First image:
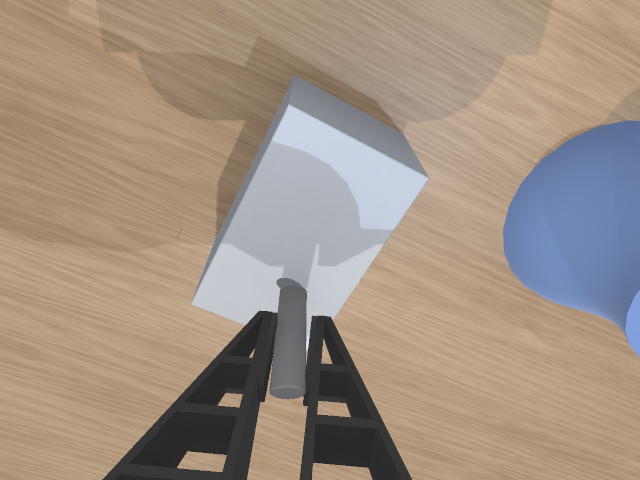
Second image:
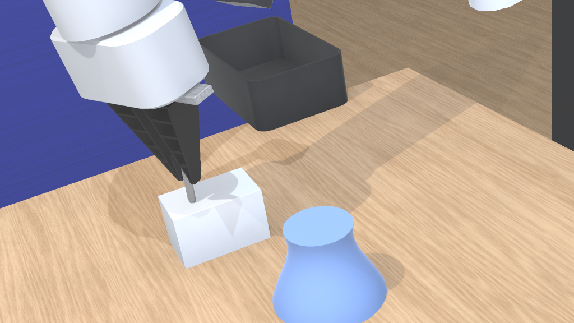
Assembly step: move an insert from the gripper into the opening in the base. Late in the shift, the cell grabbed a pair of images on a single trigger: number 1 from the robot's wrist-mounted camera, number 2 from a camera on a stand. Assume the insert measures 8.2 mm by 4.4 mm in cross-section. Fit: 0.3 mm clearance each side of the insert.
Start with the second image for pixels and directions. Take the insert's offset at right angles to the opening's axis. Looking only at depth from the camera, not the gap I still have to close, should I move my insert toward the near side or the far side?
Toward the far side.
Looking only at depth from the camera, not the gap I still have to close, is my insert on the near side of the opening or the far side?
It's on the near side.
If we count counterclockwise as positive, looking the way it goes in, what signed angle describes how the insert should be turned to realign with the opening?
-25°
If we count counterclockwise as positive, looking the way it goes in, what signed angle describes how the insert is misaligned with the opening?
25°
